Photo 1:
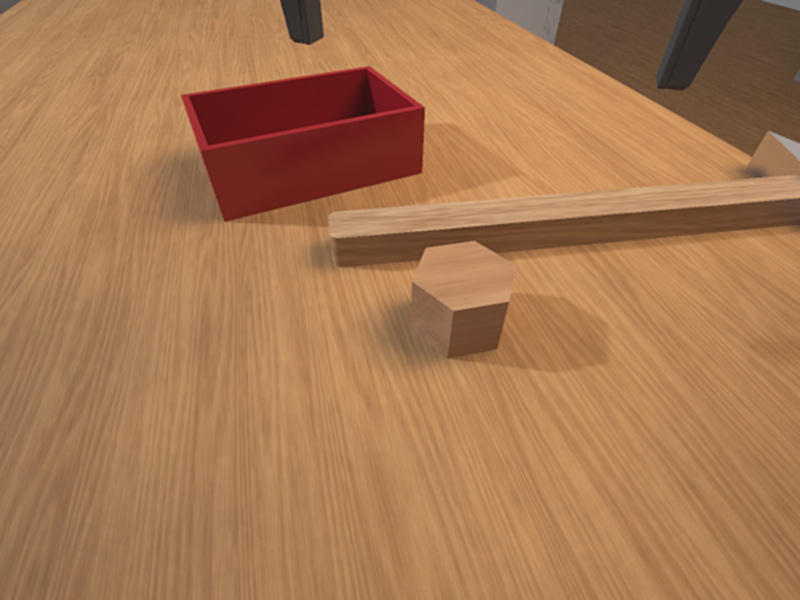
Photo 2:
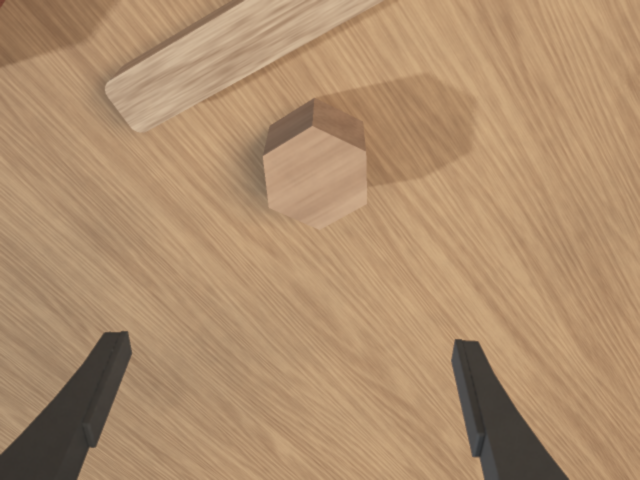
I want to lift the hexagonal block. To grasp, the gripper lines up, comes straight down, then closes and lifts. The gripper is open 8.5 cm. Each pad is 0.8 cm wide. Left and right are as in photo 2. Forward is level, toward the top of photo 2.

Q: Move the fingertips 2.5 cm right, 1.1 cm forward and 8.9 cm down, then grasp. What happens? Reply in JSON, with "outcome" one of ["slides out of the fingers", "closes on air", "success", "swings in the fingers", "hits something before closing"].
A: {"outcome": "success"}

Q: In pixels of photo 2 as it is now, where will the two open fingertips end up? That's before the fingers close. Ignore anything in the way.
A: (257, 157) and (485, 162)

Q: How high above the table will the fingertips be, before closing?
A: 1.4 cm

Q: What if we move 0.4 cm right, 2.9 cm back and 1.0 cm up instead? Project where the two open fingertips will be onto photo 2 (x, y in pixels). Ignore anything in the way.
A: (151, 446) and (459, 454)

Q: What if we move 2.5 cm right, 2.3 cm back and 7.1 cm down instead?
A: (257, 260) and (482, 265)

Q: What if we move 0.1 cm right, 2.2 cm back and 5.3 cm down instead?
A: (185, 286) and (425, 292)

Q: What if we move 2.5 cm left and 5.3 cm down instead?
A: (100, 232) and (353, 238)

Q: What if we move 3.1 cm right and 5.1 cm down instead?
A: (266, 238) and (523, 244)

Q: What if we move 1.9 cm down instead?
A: (148, 295) and (441, 302)

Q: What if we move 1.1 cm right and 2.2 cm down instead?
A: (187, 291) and (478, 298)
